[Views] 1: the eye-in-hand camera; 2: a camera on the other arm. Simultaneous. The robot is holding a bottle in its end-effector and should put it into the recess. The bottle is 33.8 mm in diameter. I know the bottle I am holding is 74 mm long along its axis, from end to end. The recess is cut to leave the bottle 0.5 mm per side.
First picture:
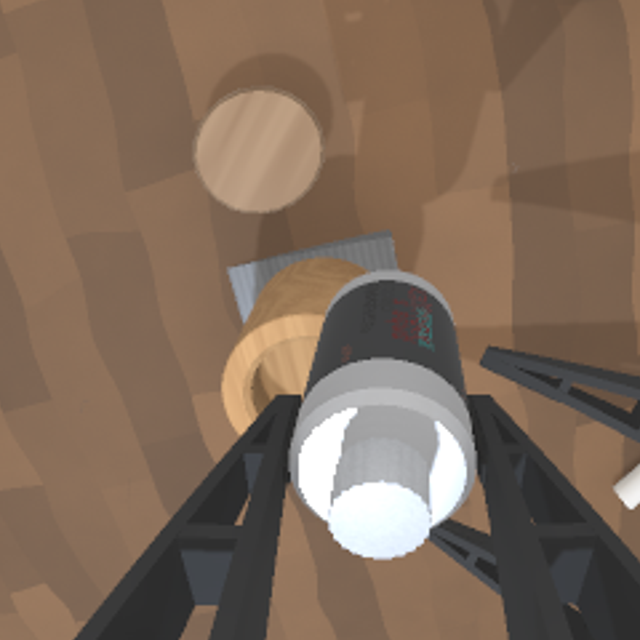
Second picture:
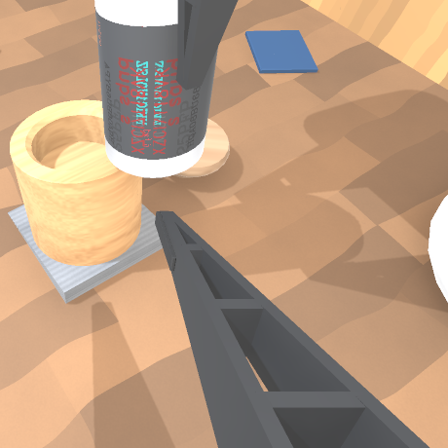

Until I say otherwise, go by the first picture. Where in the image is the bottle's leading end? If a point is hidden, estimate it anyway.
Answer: (389, 328)
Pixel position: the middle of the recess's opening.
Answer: (311, 399)
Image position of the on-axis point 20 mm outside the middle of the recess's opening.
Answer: (303, 439)
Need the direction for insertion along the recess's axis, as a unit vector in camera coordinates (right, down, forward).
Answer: [0.02, -0.55, 0.84]
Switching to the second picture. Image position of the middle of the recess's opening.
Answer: (75, 136)
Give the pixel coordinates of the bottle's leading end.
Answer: (153, 150)
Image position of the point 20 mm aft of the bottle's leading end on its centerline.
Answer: (155, 99)
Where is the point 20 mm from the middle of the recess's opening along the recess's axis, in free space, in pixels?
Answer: (69, 89)
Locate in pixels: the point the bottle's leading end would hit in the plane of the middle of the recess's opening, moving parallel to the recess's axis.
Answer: (153, 151)
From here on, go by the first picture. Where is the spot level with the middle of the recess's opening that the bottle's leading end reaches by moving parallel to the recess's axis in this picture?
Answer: (389, 327)
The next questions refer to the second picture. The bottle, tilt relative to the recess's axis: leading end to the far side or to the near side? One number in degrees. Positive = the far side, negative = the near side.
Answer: -1
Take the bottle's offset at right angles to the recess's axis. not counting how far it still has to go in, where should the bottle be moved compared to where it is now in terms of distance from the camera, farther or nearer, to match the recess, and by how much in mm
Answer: farther, 11.5 mm
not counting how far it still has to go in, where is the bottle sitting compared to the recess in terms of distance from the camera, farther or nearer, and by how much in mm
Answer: nearer, 11.5 mm
